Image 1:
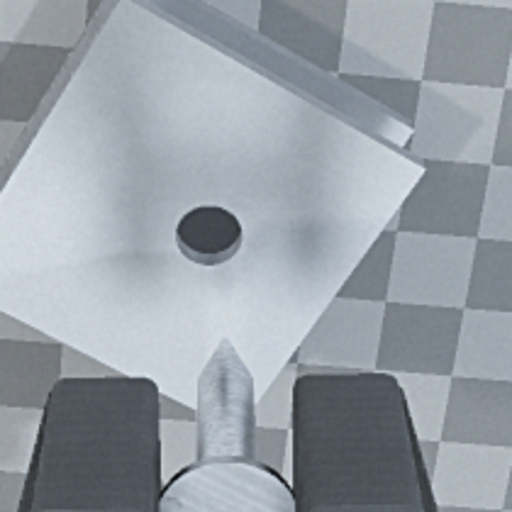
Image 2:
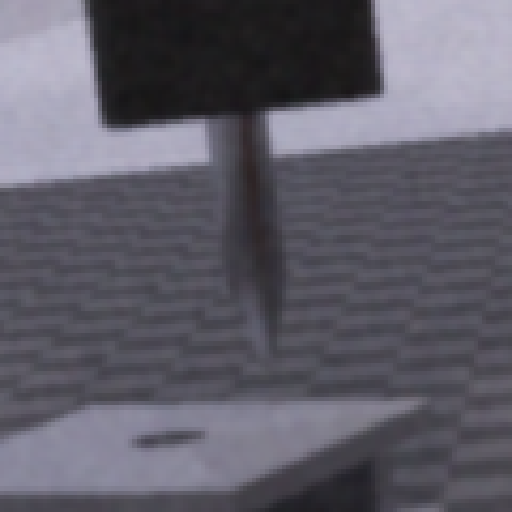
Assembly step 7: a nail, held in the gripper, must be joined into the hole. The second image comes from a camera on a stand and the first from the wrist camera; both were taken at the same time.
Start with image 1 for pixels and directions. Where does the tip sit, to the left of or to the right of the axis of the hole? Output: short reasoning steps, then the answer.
Tip at (225, 340), hole at (209, 235)
Gap along the axis ≈ 4.5 mm
Pushed straight in, it lands at (224, 317)
Its miss has a component of 15.4 px to the right
Scale that way ≈ 10.38 px/mm
Offset = 15.4 / 10.38 = 1.5 mm
So: right
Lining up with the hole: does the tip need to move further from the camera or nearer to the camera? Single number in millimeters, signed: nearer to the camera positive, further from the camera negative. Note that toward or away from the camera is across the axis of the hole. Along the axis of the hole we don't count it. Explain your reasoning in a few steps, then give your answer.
Image 1: tip at (225, 340), hole at (209, 235)
Image 2: tip at (268, 368), hole at (167, 438)
Let g be the gap along the axis, d the offset away from image 1's camera, and s the offset to the right in image 1
s ≈ 1.5 mm
In image 1 it looks 9.9 mm out along the axis: 0.45 g + 0.89 d - 0.01 s = 9.9
In image 2 it looks 4.6 mm out along the axis: 0.98 g - 0.01 d + 0.18 s = 4.6
Solving: g = 4.5 mm, d = 8.9 mm
So: +8.9
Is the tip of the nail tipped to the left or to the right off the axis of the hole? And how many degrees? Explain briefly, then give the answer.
Tip at (225, 340)
20 mm back along its center line: (226, 464)
If it were straight, that would be at (226, 464)
The difference has a component of 0.0 px to the right
At about 12.01 px/mm, that's 0.0 / 12.01 = 0.0 mm
Its rear end leans asin(0.0 / 20) = 0° that way
So: 0°
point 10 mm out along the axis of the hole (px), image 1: (208, 286)
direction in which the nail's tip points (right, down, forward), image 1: [-0.02, -0.39, 0.92]
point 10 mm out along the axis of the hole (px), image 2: (151, 319)
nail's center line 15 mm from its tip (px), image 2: (244, 189)
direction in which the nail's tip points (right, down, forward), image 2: [0.11, 0.97, 0.20]
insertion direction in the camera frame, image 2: [0.11, 0.97, 0.20]
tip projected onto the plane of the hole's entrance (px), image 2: (275, 421)
